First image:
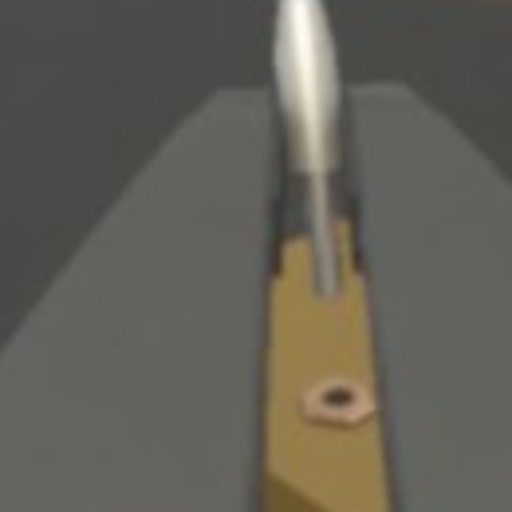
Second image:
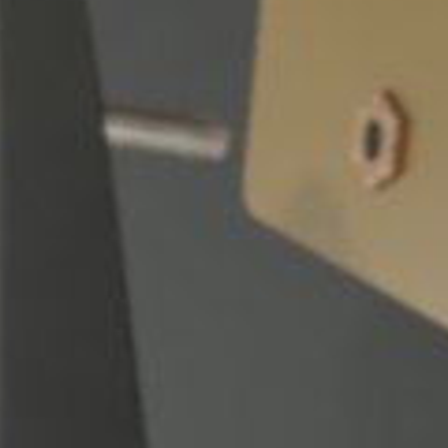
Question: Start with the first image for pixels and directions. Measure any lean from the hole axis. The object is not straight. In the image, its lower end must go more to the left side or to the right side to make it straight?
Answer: left
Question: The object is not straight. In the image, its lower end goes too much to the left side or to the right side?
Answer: right
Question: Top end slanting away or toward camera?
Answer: away
